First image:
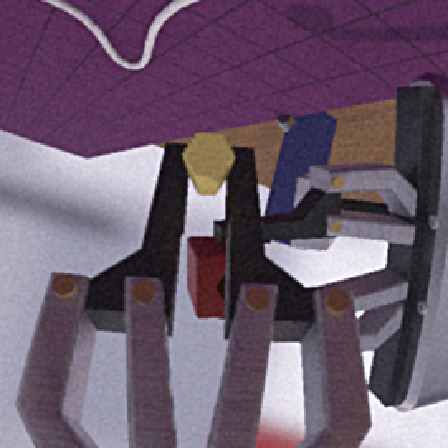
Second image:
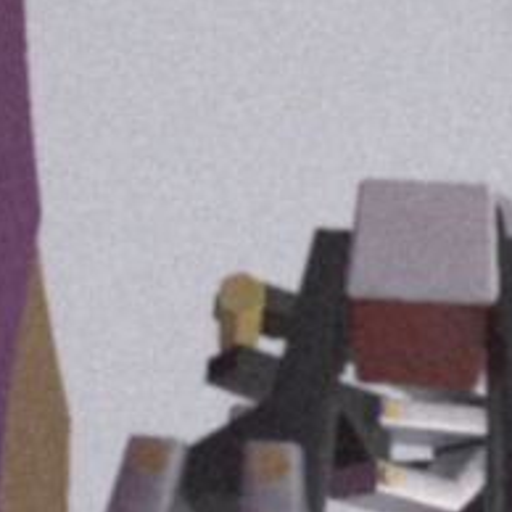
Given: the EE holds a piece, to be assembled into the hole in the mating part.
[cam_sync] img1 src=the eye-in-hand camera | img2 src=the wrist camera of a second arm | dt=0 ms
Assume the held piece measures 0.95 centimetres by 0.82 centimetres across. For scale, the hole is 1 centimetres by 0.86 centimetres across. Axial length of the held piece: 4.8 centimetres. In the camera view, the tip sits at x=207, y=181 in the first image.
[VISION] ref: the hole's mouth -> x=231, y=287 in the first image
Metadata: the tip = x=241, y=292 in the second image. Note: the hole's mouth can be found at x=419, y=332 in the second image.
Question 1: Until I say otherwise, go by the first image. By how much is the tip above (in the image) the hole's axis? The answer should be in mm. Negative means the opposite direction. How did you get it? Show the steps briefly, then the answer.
Tip at x=207, y=181, hole at x=231, y=287
Gap along the axis ≈ 2.2 mm
Pushed straight in, it lands at x=206, y=180
Its miss has a component of 108.0 px toward the top of the picture
Scale that way ≈ 3.25 px/mm
Offset = 108.0 / 3.25 = 33.2 mm
So: 33.2
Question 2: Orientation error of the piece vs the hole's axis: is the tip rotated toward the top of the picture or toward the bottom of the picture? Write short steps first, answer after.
Tip at x=207, y=181
30 mm back along its center line: x=208, y=167
If it were straight, that would be at x=228, y=199
The difference has a component of 30.9 px toward the top of the picture
At about 4.52 px/mm, that's 30.9 / 4.52 = 6.8 mm
Its tail end leans asin(6.8 / 30) = 13° that way, so its tip points toward the bottom of the picture
So: down
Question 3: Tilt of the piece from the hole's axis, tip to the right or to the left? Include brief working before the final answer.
Tip at x=207, y=181
30 mm back along its center line: x=208, y=167
If it were straight, that would be at x=228, y=199
The difference has a component of 19.8 px to the left
At about 4.5 px/mm, that's 19.8 / 4.5 = 4.4 mm
Its tail end leans asin(4.4 / 30) = 8° that way, so its tip points to the right
So: right
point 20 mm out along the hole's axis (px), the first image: x=246, y=313
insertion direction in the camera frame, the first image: [-0.15, -0.17, 0.97]
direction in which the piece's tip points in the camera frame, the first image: [0.00, 0.06, 1.00]
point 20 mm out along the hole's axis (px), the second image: x=416, y=388
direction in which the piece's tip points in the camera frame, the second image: [0.23, -0.42, -0.88]
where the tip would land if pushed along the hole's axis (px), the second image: x=239, y=285
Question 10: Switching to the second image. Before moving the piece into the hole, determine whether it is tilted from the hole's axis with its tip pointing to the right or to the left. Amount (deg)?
11 degrees right
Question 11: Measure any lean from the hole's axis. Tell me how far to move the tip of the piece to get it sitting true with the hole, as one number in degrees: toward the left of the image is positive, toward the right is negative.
11°
